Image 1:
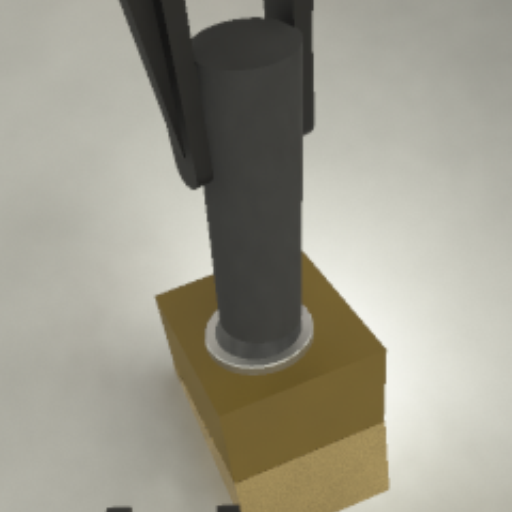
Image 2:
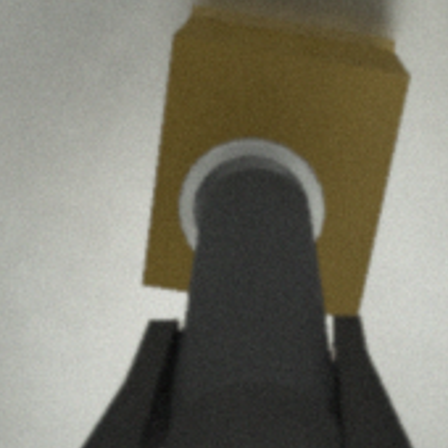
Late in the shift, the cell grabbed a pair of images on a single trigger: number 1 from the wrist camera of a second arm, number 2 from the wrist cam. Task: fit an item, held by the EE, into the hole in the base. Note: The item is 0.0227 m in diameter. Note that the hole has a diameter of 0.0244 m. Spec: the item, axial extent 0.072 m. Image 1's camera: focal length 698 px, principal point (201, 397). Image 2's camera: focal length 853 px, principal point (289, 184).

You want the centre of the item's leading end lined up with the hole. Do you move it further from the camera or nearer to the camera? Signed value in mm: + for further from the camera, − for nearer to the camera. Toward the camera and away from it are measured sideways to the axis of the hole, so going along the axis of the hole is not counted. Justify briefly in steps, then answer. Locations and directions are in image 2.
Image 2: tip at (256, 220), hole at (251, 211)
Image 1: tip at (260, 313), hole at (258, 327)
Let g be the gap along the axis, d the offset away from image 2's camera, and s the offset to the right in image 2
s ≈ 1.2 mm
In image 2 it looks 1.7 mm out along the axis: 0.35 g + 0.94 d - 0.01 s = 1.7
In image 1 it looks 3.8 mm out along the axis: 0.73 g - 0.64 d + 0.23 s = 3.8
Solving: g = 4.8 mm, d = 0.0 mm
Answer: 0.0

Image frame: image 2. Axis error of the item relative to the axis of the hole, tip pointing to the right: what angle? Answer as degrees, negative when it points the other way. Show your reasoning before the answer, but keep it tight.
Tip at (256, 220)
50 mm back along its center line: (255, 358)
If it were straight, that would be at (241, 340)
The difference has a component of 16.3 px to the right
At about 6.76 px/mm, that's 16.3 / 6.76 = 2.4 mm
Its tail end leans asin(2.4 / 50) = 3° that way, so its tip points to the left
Answer: -3

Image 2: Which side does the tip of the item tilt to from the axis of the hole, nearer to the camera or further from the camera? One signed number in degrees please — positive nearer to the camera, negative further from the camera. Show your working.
If it were straight, the item would be seen about 21° from end-on
It's seen about 24° from end-on
Its tail end leans 24 - 21 = 3° further from the camera, so its tip points nearer to the camera
Answer: 3

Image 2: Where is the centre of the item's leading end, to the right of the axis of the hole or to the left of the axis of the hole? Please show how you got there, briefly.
Tip at (256, 220), hole at (251, 211)
Gap along the axis ≈ 4.8 mm
Pushed straight in, it lands at (257, 212)
Its miss has a component of 5.6 px to the right
Scale that way ≈ 4.8 px/mm
Offset = 5.6 / 4.8 = 1.2 mm
Answer: Right

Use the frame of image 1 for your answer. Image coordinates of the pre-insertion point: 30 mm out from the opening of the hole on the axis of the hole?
(244, 239)

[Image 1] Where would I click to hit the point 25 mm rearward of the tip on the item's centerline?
(255, 239)

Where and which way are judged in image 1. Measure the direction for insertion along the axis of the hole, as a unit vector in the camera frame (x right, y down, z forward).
[0.17, 0.66, 0.74]

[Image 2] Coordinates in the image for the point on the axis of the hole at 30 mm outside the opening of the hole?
(243, 270)

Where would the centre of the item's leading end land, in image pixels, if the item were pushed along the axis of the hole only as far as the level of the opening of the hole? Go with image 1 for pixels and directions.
(262, 326)

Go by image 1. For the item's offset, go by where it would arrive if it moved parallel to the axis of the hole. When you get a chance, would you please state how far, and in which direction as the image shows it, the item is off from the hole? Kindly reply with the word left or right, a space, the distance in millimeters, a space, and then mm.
right 1.1 mm

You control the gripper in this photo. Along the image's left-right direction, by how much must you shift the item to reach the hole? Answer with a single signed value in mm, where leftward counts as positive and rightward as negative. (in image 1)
+1.1 mm
